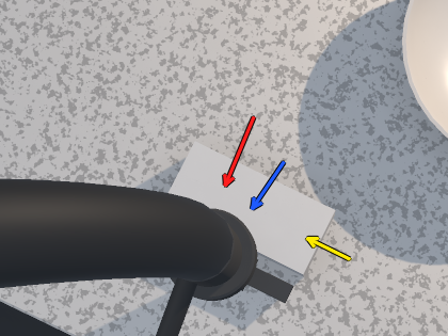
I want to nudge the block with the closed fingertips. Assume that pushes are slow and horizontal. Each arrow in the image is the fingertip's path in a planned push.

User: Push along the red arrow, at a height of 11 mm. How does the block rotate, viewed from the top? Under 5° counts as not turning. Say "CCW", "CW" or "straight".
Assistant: CCW
